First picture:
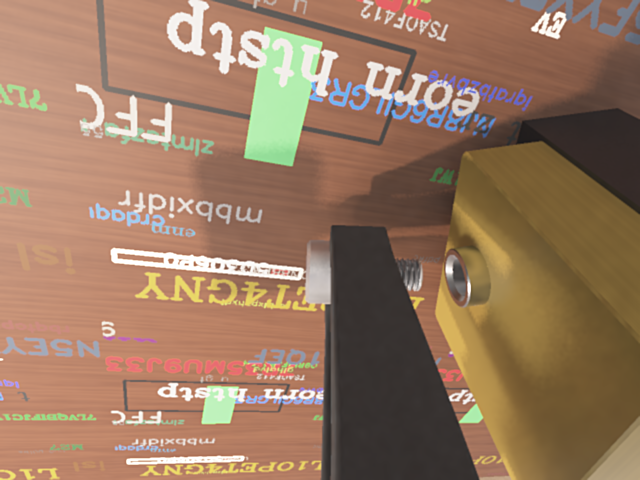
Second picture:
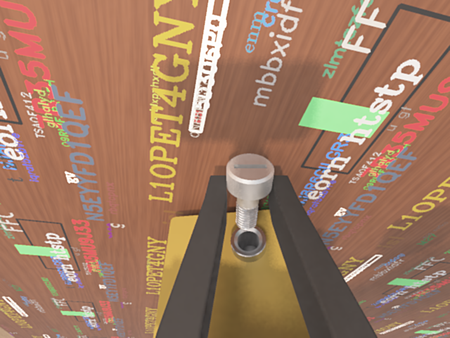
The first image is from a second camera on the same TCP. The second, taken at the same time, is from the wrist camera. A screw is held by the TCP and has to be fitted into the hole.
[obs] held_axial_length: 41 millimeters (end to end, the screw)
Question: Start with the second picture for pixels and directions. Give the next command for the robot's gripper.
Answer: Tilt the screw's rear end 7 degrees left and 7 degrees towards the camera, pivoting on its tip. Shift the screw 4.3 mm towards the camera. Then guide it straight in.

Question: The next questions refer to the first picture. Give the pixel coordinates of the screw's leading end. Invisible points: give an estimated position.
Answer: (418, 274)

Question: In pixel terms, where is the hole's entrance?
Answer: (455, 278)

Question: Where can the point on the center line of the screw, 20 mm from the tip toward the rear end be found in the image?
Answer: (363, 273)

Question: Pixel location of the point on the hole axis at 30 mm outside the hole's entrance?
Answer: (372, 290)

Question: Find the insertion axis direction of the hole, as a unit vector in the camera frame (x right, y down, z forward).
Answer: [0.99, -0.14, 0.05]

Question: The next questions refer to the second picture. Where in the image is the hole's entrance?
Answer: (248, 239)

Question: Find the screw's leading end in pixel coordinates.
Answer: (246, 222)

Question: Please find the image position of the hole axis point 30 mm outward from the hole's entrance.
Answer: (244, 210)

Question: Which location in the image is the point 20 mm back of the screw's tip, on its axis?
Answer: (248, 197)

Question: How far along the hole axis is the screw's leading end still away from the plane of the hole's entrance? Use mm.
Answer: 12.2 mm

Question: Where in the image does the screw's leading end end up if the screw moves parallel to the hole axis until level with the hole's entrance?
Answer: (247, 233)

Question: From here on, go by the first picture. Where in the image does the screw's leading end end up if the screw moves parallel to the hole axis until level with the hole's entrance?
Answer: (450, 270)
